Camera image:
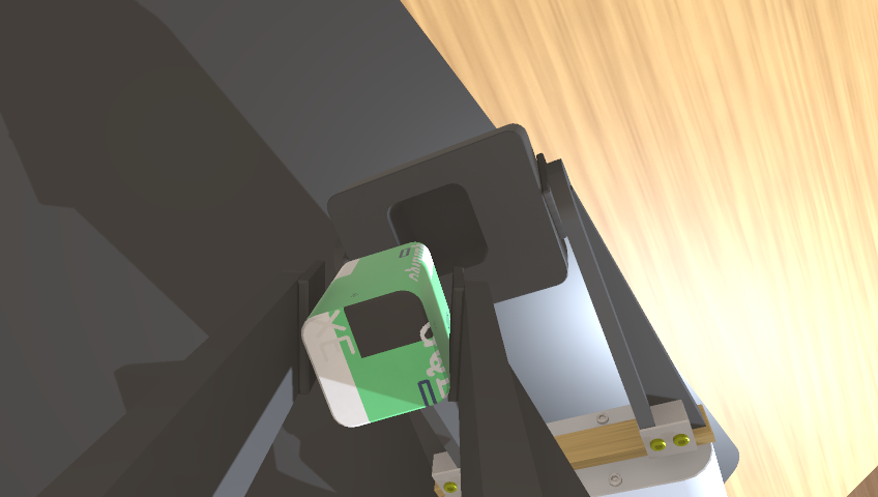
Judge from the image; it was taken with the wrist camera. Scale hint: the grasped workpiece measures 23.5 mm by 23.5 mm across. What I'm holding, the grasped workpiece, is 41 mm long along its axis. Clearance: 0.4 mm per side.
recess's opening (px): (437, 233)
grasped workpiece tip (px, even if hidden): (395, 294)
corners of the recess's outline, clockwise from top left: (382, 207), (462, 179), (492, 259), (414, 284)
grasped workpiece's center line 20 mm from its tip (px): (387, 322)
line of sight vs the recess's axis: 19.4°
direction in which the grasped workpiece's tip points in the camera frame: [0.02, -0.23, 0.97]
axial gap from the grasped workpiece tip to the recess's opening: 22 mm
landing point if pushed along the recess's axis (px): (414, 266)

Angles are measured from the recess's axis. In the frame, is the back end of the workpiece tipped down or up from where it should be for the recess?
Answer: up

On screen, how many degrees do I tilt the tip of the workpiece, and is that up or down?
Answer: 4.3°, up

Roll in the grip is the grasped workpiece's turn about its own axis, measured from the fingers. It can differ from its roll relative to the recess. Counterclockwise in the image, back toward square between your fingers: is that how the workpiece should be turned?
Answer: No

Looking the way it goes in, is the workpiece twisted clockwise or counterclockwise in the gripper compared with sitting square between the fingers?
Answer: It's twisted counterclockwise in the gripper.

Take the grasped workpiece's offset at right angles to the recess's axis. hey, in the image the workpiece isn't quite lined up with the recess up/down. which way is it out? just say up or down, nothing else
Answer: down

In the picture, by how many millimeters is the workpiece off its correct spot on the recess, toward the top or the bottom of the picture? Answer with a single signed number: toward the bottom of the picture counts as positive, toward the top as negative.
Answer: +10 mm

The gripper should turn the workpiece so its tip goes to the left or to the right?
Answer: So the tip goes to the right.

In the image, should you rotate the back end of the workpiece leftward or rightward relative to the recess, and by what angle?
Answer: Leftward, 9.6°

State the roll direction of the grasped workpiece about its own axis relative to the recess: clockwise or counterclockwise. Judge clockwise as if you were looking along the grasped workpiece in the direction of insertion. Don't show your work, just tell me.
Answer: clockwise
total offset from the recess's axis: 12 mm
